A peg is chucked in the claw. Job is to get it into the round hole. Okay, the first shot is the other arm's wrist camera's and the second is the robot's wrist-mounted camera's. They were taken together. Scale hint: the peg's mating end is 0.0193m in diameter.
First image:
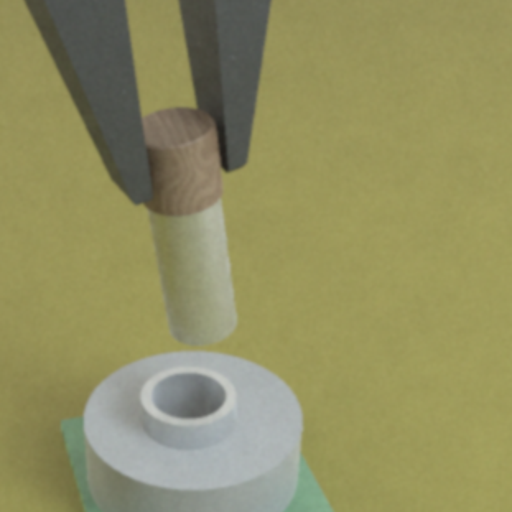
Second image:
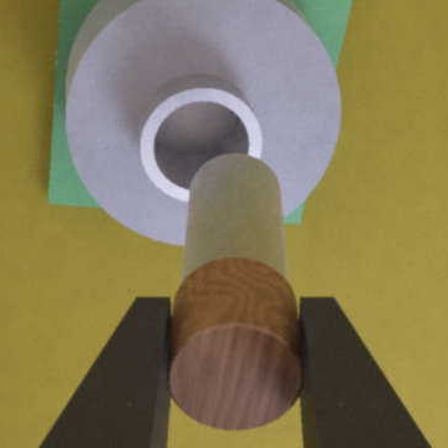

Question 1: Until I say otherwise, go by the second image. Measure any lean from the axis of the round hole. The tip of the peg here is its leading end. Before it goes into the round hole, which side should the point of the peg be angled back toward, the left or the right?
It should be angled back toward the left.
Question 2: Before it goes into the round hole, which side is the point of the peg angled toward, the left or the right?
It's angled toward the right.
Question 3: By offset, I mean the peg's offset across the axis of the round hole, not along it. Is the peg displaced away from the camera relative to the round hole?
Yes
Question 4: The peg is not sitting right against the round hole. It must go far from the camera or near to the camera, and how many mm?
Near to the camera, by 1.3 mm.
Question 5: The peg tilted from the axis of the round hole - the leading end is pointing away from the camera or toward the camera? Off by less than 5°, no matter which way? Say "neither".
neither
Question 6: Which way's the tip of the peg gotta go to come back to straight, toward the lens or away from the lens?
Toward
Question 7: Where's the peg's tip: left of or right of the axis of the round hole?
Right
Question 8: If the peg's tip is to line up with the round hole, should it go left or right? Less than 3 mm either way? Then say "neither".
Left
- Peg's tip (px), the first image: [202, 324]
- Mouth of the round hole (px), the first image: [188, 395]
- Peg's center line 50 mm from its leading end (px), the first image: [178, 170]
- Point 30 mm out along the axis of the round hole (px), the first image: [188, 310]
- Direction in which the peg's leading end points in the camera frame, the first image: [0.11, 0.78, 0.62]
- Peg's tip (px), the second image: [235, 195]
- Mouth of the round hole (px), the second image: [201, 147]
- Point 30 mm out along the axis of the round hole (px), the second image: [218, 208]
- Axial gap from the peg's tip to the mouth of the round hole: 24.3 mm
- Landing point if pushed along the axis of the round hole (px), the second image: [219, 147]
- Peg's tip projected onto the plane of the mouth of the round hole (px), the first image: [202, 392]
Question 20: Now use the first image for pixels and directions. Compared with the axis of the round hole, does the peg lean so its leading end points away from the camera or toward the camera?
Away
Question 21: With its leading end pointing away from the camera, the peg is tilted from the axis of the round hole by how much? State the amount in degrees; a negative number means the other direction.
3
